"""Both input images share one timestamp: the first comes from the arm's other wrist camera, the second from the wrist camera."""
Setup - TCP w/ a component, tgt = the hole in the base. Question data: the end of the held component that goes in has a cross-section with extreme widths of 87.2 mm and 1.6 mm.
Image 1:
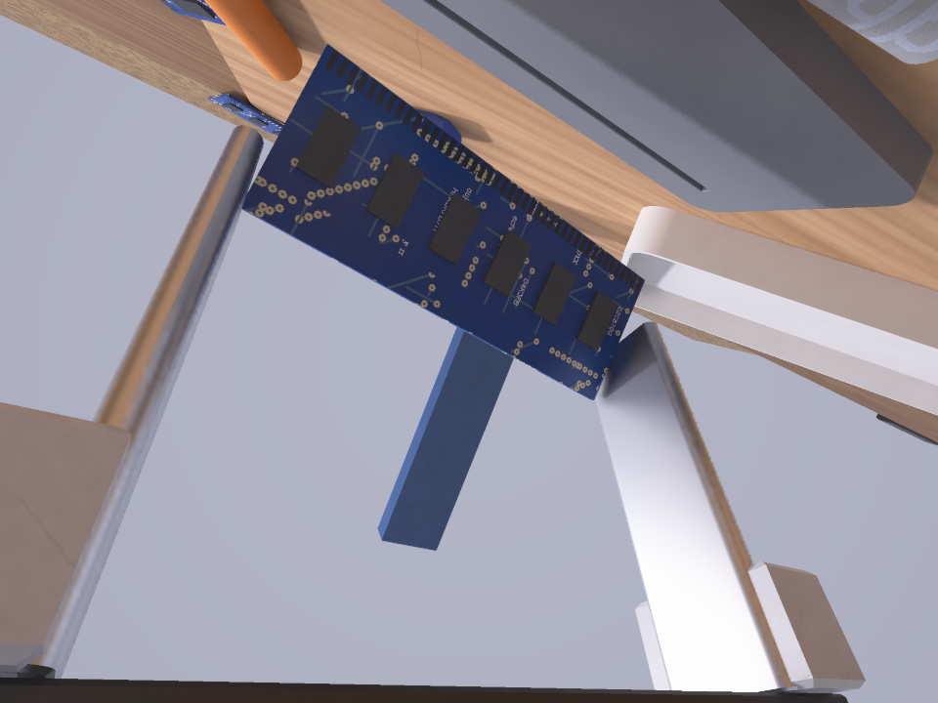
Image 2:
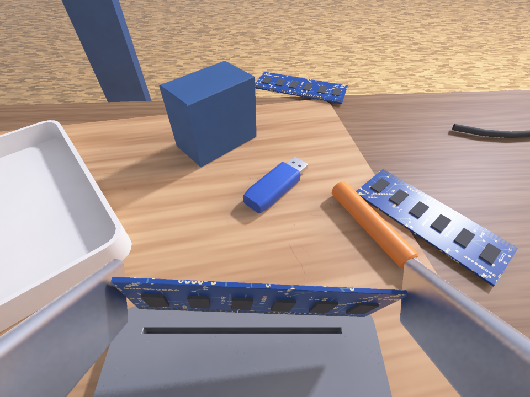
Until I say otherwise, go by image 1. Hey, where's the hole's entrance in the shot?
x=576, y=101
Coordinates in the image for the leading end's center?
x=512, y=182
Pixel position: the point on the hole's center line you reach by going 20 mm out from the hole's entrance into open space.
x=541, y=188
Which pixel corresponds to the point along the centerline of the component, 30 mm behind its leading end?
x=454, y=306
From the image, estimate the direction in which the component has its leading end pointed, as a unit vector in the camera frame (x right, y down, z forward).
[0.41, -0.90, 0.11]
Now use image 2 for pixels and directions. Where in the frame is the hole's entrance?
x=242, y=330
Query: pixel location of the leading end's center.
x=256, y=311
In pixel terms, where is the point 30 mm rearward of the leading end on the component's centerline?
x=265, y=289
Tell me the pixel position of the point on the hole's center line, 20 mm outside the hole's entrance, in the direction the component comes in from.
x=239, y=314
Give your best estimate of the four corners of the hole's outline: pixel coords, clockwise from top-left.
x=146, y=327, x=337, y=327, x=338, y=333, x=145, y=333
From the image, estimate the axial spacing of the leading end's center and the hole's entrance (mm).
21.8 mm
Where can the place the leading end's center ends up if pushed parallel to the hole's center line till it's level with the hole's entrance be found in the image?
x=257, y=328
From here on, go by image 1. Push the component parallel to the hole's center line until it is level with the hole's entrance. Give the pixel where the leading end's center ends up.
x=550, y=85
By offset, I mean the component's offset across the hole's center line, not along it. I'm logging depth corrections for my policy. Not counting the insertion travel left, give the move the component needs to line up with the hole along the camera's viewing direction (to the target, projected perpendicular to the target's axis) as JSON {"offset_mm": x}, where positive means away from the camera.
{"offset_mm": 2.2}
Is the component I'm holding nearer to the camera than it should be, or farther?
It's nearer than it should be.
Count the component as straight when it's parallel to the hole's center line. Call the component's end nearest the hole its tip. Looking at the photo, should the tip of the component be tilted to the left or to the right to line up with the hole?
To the left.
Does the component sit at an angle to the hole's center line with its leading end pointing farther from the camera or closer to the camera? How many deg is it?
Farther, 10°
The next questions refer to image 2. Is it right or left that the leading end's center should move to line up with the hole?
Left
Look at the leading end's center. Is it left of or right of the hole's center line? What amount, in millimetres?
Right, 6.7 mm
